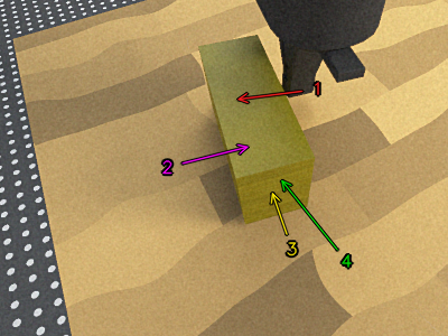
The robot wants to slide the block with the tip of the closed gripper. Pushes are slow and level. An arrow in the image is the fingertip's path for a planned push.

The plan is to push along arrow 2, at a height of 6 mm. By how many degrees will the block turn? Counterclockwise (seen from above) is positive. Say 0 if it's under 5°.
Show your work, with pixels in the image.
The push goes from (182, 163) to (247, 147).
In the image, it goes mostly right.
The center of mass is at (251, 125). Projected to the push's height, it's at (253, 145).
The push's line passes through the center of mass.
Pushing right, through the center of mass, slides it with almost no turn.
Answer: 0
